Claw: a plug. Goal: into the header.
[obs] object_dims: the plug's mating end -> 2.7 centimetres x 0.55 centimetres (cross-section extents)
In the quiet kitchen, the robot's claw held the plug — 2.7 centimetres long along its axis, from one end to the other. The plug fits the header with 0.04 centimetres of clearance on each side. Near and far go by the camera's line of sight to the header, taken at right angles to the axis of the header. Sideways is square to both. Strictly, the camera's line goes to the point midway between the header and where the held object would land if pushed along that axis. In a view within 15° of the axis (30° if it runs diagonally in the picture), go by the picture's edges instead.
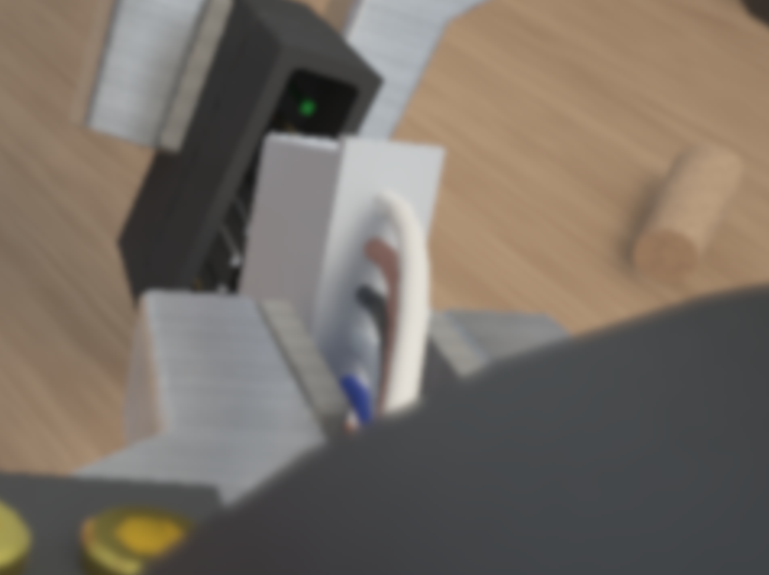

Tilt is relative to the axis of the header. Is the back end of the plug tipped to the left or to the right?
right

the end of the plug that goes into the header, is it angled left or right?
left

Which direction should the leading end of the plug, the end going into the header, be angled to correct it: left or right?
right

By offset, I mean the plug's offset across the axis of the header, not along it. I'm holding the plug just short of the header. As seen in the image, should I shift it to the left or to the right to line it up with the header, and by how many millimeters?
To the right, 2 mm

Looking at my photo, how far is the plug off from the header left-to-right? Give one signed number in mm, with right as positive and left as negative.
-2 mm

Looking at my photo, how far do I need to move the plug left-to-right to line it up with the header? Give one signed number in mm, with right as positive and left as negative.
+2 mm

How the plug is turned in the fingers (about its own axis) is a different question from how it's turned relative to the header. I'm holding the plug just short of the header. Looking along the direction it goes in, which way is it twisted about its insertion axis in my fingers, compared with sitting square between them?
Clockwise

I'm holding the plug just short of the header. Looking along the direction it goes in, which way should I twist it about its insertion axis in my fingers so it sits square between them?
Counterclockwise

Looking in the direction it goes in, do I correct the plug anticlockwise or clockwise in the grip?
anticlockwise

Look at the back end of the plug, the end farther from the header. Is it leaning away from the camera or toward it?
Toward it

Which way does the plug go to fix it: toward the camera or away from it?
Toward the camera, 2 mm.

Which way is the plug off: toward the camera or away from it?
Away from the camera, 2 mm.

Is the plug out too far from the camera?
Yes

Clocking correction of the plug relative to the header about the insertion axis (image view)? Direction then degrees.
CW 12 deg
